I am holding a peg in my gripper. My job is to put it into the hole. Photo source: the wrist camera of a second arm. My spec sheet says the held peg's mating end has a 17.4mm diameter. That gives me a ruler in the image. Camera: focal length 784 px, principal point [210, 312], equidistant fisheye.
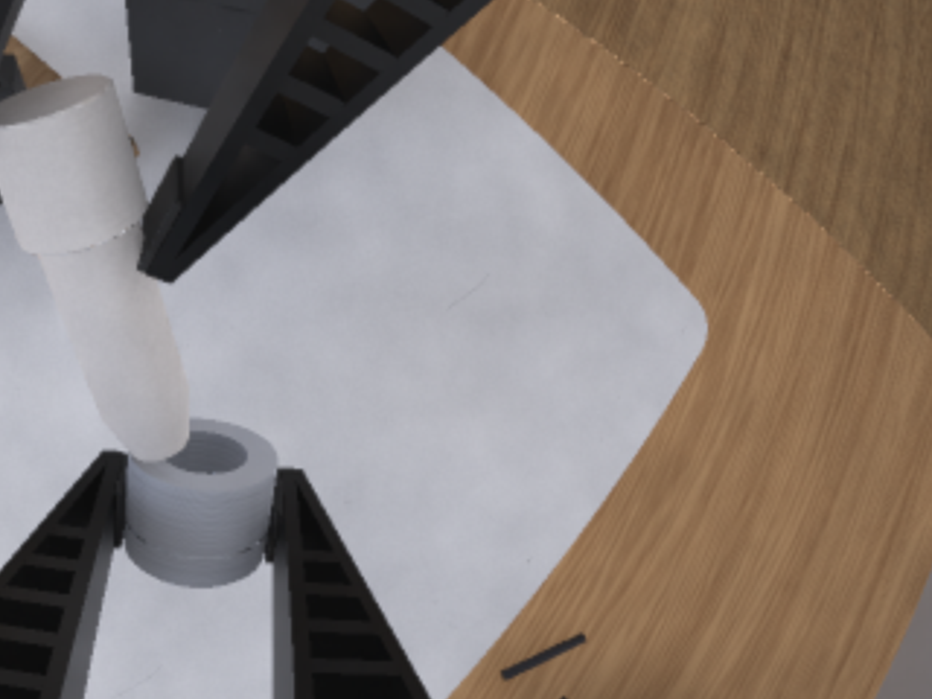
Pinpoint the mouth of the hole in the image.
[203, 451]

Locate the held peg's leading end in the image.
[158, 439]

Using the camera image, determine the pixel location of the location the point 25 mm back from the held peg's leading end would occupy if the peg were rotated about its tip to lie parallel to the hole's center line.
[167, 317]

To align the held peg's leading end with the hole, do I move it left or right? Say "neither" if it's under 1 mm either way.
right

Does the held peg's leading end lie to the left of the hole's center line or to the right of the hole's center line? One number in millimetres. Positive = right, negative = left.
-9.1

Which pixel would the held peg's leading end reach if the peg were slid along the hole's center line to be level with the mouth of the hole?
[156, 464]

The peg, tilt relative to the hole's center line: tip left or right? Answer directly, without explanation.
right

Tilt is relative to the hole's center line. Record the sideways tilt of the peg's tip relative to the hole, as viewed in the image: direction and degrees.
Right, 18°

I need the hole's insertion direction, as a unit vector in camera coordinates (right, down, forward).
[-0.09, 0.95, 0.31]

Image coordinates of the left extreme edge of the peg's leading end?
[128, 443]

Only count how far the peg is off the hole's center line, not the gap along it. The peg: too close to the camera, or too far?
Too close

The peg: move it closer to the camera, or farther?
Farther

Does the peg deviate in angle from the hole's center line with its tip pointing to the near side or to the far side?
far side

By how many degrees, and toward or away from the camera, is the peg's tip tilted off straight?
15 degrees, away from the camera.

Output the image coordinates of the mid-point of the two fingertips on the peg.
[52, 210]

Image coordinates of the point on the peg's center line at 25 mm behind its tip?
[121, 334]

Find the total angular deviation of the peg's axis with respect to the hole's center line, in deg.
23°
